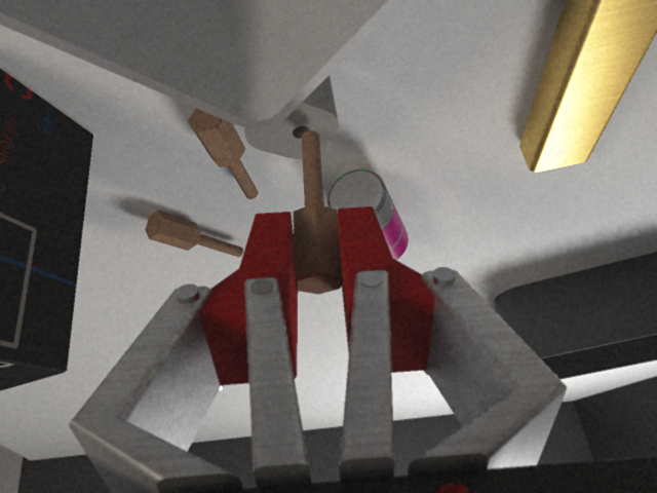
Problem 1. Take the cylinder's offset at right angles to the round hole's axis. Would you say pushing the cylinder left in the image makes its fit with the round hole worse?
No

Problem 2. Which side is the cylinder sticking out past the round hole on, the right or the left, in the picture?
right

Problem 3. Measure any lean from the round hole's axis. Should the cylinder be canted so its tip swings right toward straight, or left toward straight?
Left

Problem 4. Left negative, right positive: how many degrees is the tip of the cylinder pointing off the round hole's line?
4°

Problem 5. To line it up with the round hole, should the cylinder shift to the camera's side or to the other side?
the other side

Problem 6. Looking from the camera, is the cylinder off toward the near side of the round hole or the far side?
Near side

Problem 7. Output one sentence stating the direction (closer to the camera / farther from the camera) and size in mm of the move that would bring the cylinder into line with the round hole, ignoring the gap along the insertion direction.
Move it 1.0 mm farther from the camera.
